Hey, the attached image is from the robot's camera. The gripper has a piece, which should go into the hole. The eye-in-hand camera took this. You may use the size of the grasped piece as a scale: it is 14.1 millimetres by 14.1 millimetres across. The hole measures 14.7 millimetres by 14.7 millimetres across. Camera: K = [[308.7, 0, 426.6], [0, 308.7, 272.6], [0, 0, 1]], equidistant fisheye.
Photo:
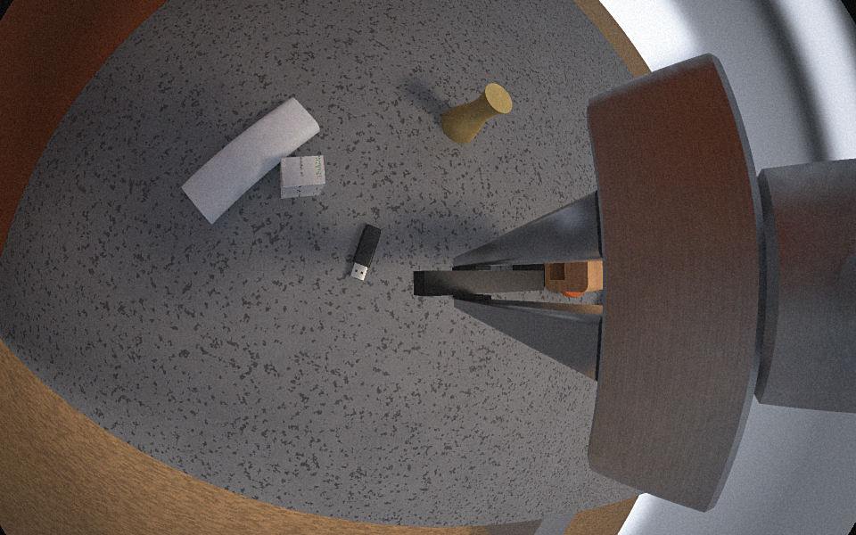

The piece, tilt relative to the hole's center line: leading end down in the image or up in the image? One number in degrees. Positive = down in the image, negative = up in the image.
1
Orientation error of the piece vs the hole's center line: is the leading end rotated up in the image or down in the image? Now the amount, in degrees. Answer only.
1 degree down
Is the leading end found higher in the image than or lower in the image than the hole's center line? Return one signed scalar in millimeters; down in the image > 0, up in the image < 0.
7
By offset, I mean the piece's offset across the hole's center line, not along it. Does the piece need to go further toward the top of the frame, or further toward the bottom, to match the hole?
Further toward the top
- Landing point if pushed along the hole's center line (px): (552, 279)
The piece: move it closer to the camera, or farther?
Closer
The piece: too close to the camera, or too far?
Too far
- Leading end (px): (536, 280)
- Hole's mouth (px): (557, 270)
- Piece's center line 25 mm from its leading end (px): (513, 281)
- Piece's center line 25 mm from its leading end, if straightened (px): (513, 281)
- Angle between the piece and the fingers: 91 degrees
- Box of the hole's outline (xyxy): [549, 260, 564, 280]
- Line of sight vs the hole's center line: 38 degrees
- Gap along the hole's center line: 19 mm
